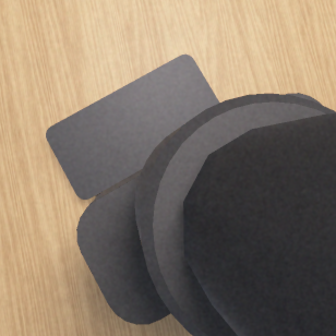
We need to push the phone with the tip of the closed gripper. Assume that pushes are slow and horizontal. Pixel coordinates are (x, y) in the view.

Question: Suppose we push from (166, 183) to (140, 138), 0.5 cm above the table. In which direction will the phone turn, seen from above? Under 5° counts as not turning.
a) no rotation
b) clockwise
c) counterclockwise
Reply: a
